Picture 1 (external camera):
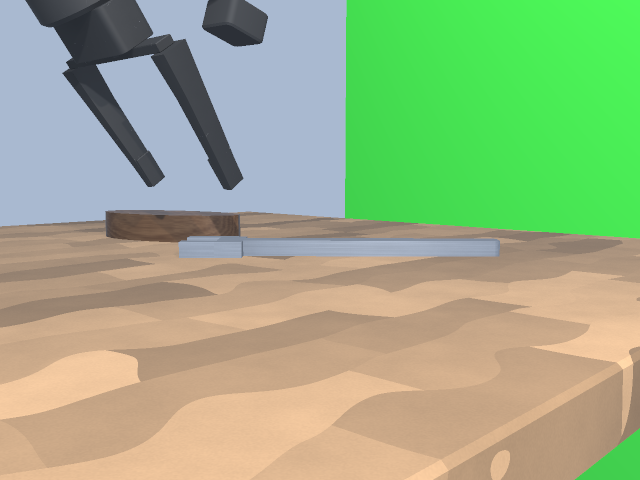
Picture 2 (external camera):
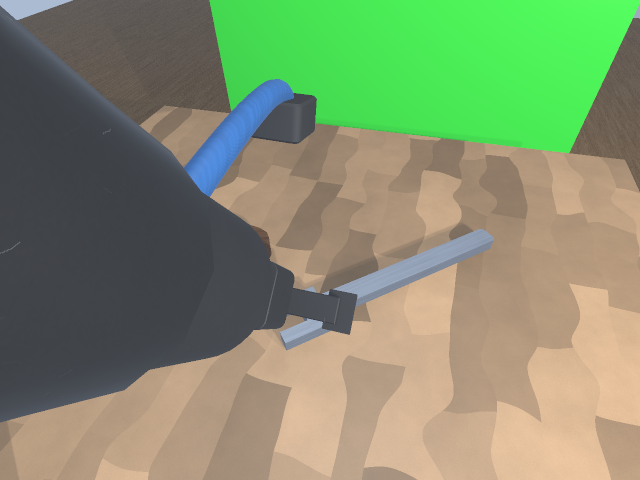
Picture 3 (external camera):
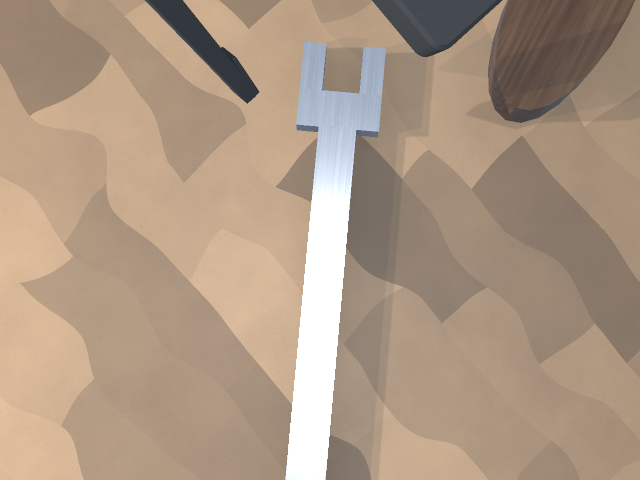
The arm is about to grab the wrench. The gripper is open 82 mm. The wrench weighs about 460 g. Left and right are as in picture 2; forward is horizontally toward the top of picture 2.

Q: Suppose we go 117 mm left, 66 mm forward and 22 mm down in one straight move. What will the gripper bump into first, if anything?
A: Nothing
